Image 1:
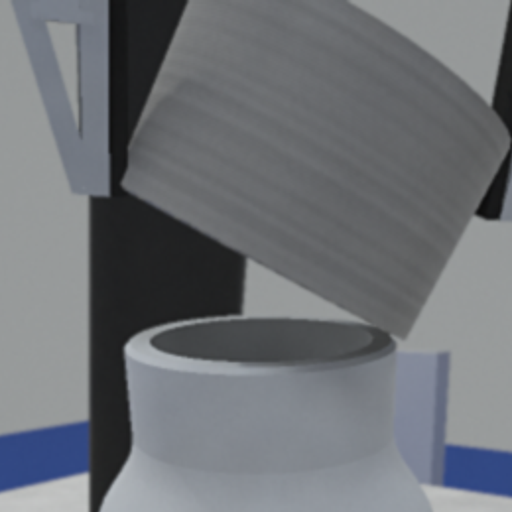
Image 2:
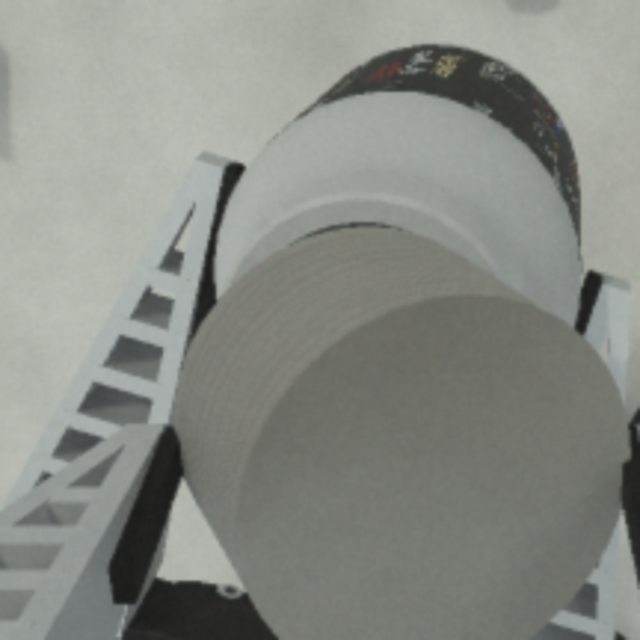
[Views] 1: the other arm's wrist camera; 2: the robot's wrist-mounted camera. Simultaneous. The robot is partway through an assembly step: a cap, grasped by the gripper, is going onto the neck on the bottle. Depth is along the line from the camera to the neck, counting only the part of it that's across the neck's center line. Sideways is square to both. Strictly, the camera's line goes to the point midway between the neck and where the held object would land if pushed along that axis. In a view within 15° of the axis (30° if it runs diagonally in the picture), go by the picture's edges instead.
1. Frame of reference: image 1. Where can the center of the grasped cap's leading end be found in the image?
[264, 264]
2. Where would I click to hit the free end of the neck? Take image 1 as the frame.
[261, 337]
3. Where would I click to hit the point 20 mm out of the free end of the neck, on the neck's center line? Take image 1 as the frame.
[258, 197]
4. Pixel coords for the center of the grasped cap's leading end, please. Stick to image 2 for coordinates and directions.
[354, 406]
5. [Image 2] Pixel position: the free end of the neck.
[367, 349]
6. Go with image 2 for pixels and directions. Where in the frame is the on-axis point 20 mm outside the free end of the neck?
[343, 404]
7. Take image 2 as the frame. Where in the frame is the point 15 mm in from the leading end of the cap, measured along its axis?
[397, 451]
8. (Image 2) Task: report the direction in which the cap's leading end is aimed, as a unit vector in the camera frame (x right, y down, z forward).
[-0.39, -0.40, 0.83]
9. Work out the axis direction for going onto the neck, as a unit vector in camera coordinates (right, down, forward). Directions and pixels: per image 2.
[0.10, -0.41, 0.91]
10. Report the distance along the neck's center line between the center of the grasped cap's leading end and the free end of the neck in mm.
11 mm
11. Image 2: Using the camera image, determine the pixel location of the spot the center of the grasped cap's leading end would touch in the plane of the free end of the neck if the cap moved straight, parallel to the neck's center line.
[366, 375]
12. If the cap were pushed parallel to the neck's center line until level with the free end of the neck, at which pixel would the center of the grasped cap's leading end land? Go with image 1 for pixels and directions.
[266, 342]
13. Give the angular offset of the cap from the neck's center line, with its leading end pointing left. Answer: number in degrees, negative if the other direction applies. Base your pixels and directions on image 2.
26.7
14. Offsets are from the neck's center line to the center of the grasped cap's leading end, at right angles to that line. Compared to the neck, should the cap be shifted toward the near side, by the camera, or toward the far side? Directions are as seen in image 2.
Toward the near side, 4 mm.
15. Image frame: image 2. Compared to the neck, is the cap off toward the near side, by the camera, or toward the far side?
Toward the far side, 4 mm.
